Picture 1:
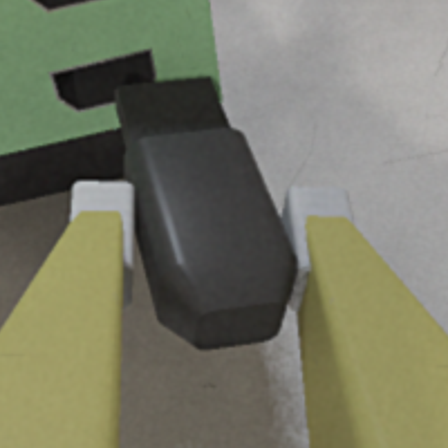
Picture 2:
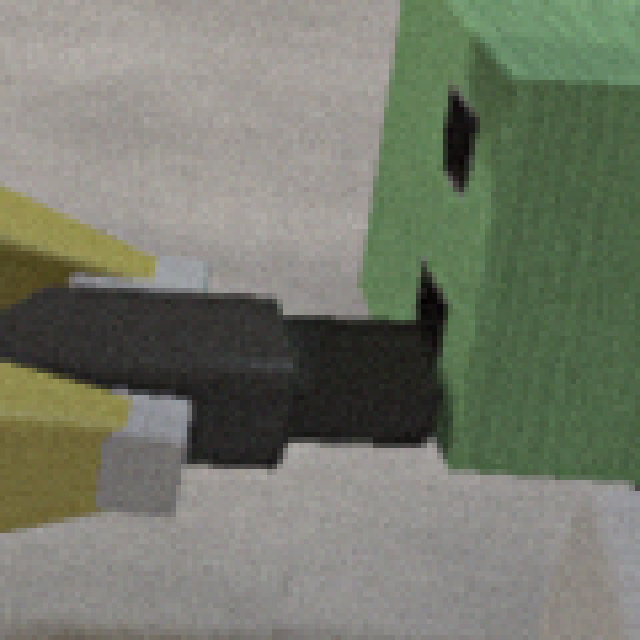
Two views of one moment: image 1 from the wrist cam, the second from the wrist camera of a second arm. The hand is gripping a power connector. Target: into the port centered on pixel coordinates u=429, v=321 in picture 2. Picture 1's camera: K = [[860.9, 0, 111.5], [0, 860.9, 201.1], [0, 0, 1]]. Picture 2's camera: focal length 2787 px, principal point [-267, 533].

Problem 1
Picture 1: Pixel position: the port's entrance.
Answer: [105, 83]

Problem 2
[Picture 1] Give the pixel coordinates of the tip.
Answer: [161, 100]

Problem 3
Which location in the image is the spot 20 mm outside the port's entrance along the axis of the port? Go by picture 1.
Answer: [121, 167]

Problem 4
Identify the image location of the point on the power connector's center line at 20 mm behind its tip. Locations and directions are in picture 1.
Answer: [190, 184]

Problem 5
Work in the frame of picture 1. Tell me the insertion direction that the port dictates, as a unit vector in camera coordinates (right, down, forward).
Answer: [-0.12, -0.71, 0.69]

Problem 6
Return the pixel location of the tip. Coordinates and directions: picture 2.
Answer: [422, 389]

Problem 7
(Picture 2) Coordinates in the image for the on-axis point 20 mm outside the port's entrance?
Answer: [246, 308]

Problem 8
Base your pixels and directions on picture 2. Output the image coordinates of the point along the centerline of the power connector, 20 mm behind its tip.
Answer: [237, 380]

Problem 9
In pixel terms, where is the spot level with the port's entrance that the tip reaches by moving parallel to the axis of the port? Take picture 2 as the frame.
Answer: [436, 390]

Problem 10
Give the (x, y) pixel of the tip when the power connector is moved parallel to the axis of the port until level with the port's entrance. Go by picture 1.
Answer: [160, 94]

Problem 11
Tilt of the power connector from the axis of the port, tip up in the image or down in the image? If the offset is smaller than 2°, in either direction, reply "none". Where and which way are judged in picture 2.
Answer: none

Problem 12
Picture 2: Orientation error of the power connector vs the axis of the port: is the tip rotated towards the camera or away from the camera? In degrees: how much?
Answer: 3° away

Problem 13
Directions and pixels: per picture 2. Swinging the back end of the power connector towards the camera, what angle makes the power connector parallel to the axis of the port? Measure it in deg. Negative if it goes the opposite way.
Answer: -3

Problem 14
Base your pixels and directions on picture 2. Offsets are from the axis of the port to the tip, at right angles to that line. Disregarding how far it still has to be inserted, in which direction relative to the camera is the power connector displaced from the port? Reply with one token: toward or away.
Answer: toward

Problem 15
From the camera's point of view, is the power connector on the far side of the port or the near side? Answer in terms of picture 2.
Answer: The near side

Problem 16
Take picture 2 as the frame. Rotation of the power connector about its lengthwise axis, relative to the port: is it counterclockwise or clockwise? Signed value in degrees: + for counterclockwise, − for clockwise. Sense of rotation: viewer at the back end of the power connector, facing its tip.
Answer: -11

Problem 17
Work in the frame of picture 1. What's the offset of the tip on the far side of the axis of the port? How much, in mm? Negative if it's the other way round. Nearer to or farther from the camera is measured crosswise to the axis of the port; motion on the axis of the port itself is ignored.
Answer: +5.0
